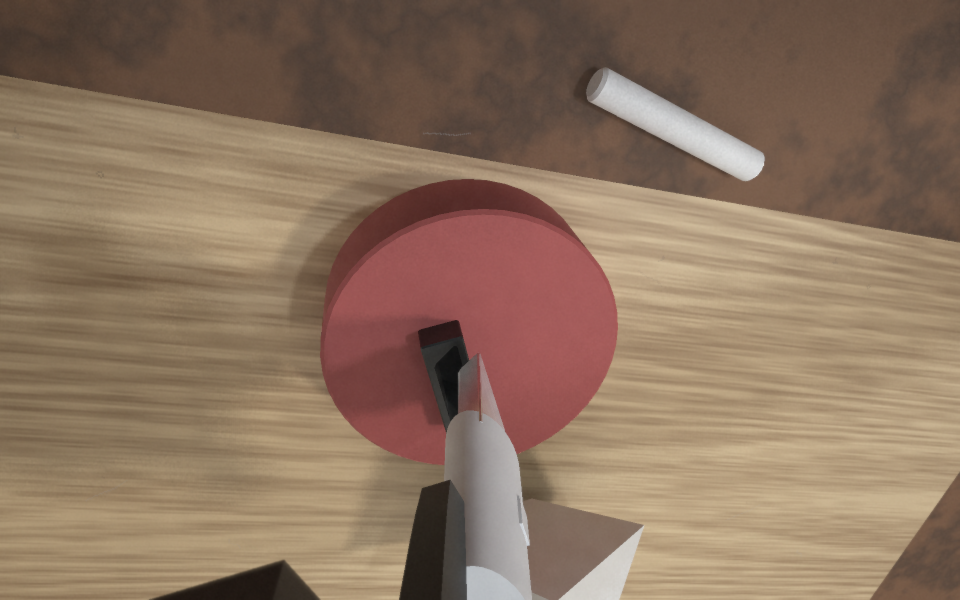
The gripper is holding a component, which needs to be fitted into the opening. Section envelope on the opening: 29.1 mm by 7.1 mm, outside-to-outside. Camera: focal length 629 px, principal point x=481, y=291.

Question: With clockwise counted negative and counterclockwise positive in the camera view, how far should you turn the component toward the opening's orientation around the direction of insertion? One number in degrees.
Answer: -3°
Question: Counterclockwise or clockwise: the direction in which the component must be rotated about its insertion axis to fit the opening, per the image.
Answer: clockwise
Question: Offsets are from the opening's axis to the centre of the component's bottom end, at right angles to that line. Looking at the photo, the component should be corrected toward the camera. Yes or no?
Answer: No
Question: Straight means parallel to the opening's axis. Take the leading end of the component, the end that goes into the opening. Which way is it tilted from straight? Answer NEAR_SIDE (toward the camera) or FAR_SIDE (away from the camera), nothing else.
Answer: NEAR_SIDE
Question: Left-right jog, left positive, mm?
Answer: 6.0 mm
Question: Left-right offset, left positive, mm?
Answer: -6.0 mm
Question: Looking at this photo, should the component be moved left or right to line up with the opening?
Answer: It should be moved left.
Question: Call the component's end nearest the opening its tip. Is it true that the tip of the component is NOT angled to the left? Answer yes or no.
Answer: yes
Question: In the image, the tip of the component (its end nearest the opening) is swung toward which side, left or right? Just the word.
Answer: right
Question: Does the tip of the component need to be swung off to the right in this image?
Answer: No.
